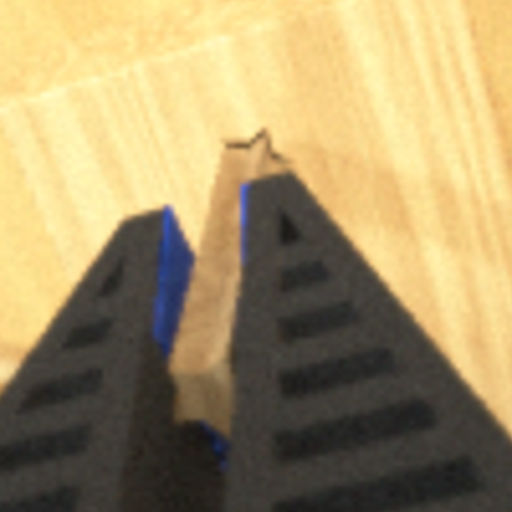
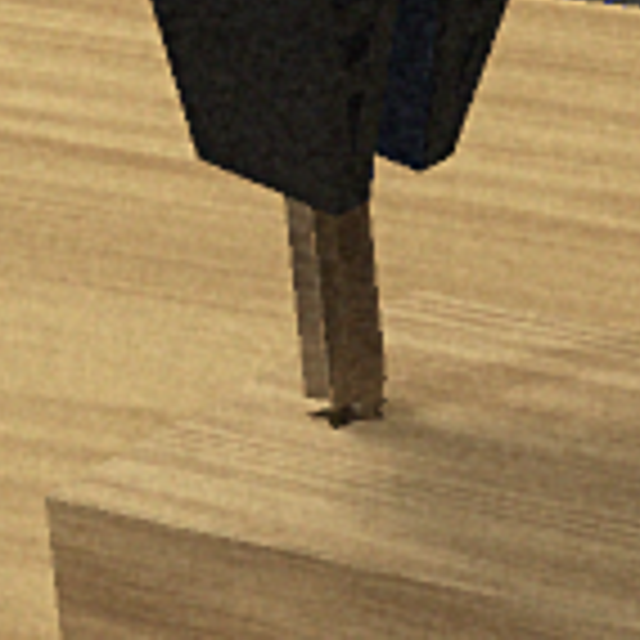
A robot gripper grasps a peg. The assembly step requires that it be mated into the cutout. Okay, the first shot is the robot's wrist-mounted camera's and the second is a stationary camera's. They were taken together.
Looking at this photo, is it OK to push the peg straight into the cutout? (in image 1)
Yes. It's lined up and straight, so push it straight in.
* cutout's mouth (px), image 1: (254, 161)
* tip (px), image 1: (253, 168)
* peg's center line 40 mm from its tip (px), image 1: (221, 343)
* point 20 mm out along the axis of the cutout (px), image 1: (240, 236)
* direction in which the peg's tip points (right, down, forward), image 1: [0.07, -0.46, 0.88]
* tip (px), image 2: (349, 393)
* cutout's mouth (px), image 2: (350, 411)
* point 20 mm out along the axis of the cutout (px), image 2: (330, 214)
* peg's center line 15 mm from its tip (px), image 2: (334, 245)
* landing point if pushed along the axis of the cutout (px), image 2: (351, 411)
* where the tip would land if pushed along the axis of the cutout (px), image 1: (254, 162)
